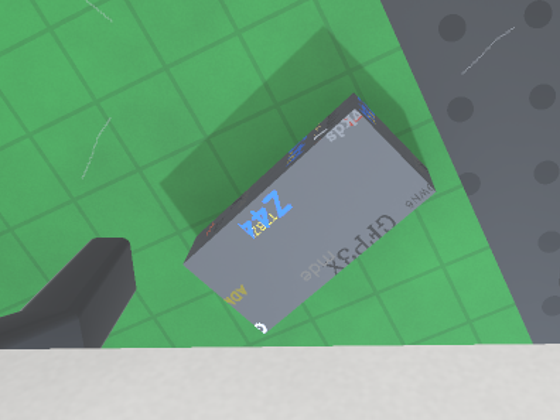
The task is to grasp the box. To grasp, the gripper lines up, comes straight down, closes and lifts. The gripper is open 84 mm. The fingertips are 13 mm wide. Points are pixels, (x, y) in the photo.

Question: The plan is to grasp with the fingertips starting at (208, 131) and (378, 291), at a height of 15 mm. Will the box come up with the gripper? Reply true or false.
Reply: true
